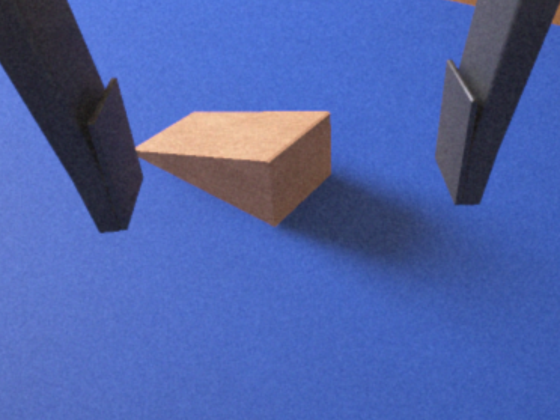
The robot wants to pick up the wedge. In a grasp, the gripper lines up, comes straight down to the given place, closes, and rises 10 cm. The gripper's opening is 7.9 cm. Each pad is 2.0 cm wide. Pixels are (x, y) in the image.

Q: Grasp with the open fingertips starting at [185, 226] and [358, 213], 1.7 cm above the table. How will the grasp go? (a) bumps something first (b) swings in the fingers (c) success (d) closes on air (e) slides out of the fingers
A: d
